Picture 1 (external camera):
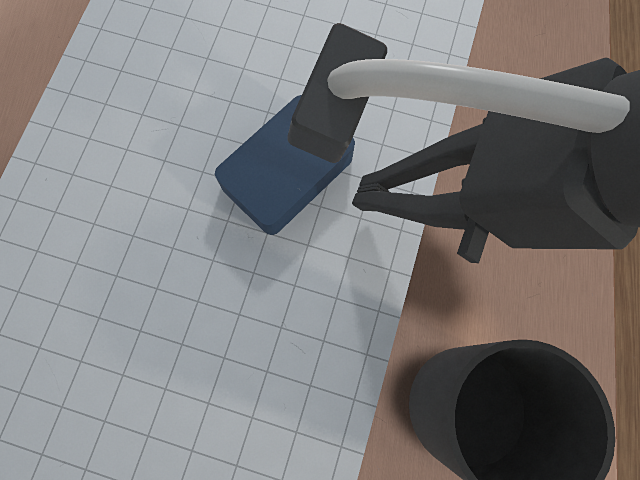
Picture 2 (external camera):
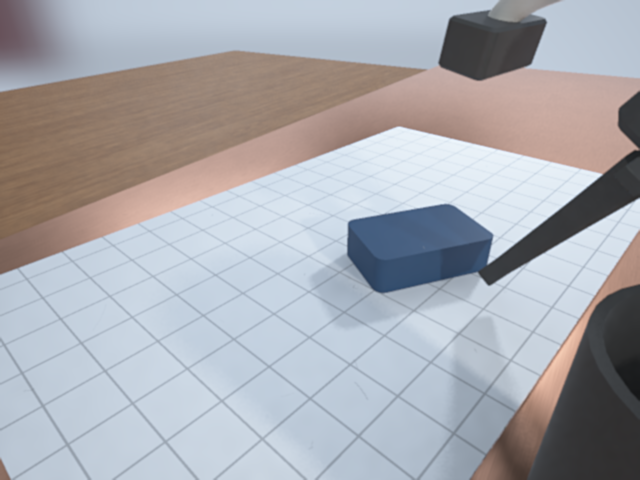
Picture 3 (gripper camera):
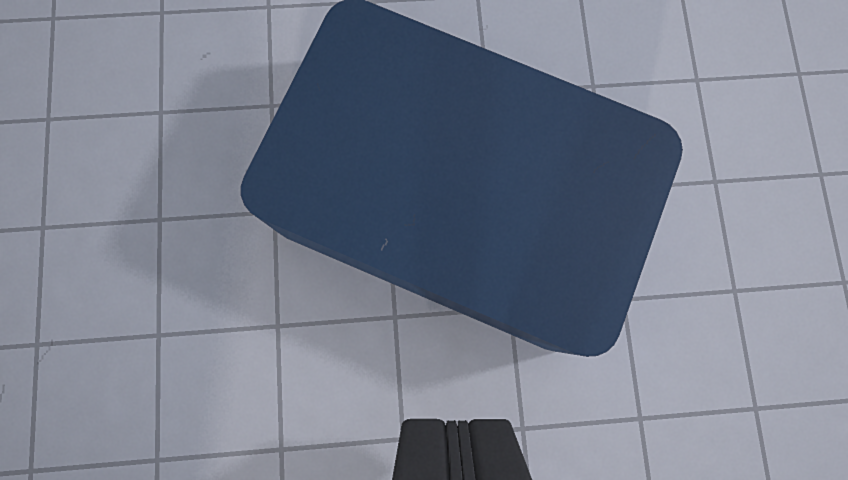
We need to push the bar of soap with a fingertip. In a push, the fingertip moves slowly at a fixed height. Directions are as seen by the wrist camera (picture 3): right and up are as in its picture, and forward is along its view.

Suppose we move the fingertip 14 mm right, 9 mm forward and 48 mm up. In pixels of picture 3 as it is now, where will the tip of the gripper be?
(515, 216)

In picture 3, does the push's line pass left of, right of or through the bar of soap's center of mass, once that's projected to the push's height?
Right of it

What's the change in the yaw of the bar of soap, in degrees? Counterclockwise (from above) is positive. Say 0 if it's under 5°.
25

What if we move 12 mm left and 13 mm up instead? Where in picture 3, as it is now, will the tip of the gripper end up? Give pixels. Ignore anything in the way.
(399, 380)
